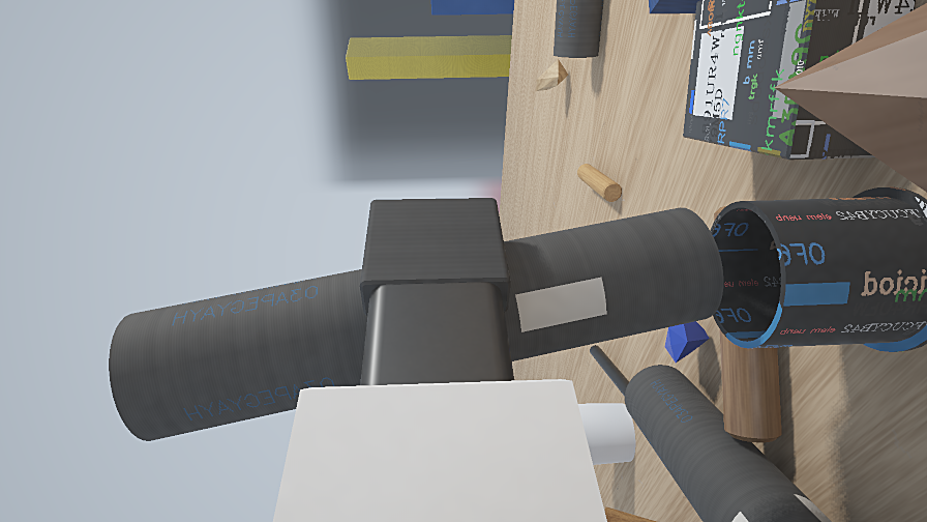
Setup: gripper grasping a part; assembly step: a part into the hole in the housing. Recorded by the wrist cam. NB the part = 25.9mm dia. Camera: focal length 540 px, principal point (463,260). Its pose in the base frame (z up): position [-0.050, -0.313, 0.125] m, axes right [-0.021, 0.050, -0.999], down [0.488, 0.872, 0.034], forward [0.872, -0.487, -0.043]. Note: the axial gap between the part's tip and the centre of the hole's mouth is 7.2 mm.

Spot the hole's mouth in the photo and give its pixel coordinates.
(739,274)
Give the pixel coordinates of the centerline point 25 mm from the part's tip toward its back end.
(584,285)
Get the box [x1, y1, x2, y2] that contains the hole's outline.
[706, 207, 780, 341]
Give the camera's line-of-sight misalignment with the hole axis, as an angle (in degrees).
61
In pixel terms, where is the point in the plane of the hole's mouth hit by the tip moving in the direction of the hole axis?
(719,262)
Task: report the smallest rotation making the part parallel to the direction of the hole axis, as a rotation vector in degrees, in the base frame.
[10, -1, 0]
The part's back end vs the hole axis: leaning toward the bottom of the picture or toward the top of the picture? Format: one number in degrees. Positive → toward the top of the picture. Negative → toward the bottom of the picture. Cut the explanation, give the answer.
-9
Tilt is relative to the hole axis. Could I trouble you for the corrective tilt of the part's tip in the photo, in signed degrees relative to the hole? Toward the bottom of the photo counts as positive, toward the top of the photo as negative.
+9°
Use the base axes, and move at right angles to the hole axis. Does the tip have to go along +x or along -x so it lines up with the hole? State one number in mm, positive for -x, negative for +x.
5.8
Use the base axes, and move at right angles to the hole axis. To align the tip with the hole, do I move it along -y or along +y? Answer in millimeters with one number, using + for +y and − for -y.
6.2
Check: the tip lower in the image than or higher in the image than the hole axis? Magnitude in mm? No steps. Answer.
2.8 mm higher
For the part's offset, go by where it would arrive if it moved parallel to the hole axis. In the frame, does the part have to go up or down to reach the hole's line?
It has to go down in the frame.
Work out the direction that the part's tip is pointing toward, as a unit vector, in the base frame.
[-0.02, -0.17, -0.98]
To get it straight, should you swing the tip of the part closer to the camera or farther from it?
closer
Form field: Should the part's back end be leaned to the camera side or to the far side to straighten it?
The back end should be leaned 4° to the far side.
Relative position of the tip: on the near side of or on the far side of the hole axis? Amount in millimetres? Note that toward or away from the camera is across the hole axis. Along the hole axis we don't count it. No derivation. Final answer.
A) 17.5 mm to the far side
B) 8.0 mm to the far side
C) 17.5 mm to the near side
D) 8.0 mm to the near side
B
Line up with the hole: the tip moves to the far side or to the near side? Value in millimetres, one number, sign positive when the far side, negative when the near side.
-8.0
